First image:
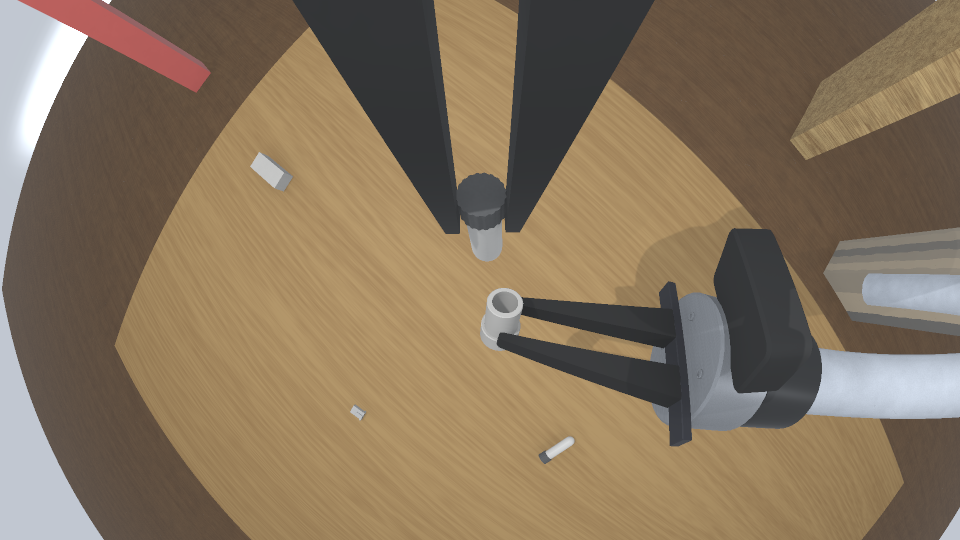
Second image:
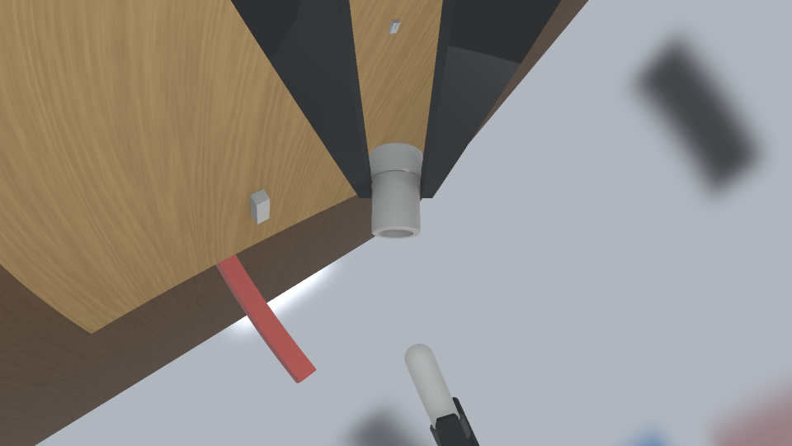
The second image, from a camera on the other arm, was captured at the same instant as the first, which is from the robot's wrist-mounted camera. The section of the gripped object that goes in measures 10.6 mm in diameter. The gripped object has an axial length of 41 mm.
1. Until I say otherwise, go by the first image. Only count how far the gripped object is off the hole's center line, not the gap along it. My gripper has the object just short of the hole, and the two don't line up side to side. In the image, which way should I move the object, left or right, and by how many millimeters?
Right, 10 mm
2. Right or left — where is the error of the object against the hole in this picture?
Left
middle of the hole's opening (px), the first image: [505, 302]
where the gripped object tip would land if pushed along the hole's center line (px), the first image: [481, 309]
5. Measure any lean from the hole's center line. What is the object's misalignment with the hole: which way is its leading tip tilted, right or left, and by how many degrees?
Right, 3 degrees
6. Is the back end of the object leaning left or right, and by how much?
Left, 3°
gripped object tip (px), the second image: [413, 345]
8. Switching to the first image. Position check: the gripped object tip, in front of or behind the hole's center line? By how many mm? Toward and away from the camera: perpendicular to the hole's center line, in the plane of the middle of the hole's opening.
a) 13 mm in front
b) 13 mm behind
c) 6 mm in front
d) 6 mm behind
c
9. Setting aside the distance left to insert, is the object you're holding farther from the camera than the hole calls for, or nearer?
Nearer
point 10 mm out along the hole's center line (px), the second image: [396, 263]
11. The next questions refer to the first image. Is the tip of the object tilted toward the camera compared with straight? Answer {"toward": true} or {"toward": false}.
{"toward": false}
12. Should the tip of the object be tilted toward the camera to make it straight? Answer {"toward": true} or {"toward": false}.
{"toward": true}
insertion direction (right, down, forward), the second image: [0.00, -0.97, 0.26]
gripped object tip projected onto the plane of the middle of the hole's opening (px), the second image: [413, 239]
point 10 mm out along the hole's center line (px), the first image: [507, 288]
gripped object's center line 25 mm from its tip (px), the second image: [438, 404]
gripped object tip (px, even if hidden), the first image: [487, 251]
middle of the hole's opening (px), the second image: [396, 233]
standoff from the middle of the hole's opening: 38 mm
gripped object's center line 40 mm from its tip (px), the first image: [481, 196]
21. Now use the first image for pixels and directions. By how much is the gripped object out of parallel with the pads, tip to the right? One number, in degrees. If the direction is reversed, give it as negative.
3
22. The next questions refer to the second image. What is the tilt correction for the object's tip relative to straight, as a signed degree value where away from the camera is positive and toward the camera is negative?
+3°
